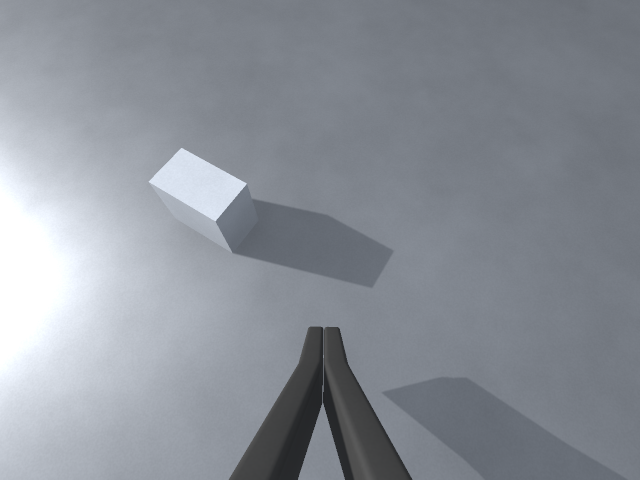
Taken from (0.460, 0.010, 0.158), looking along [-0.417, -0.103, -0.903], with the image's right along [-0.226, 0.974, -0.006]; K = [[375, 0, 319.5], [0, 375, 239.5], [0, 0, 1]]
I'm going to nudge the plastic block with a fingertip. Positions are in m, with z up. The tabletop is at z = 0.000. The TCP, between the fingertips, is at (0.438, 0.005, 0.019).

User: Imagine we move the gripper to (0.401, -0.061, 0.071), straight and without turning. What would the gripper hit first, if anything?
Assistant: Nothing

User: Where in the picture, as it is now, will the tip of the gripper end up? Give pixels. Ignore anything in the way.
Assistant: (133, 143)

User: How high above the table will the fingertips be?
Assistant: 0.071 m

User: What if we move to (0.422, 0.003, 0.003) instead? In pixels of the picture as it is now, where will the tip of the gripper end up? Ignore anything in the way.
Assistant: (327, 316)

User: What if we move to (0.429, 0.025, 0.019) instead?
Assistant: (381, 335)

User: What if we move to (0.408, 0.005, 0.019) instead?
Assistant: (340, 270)
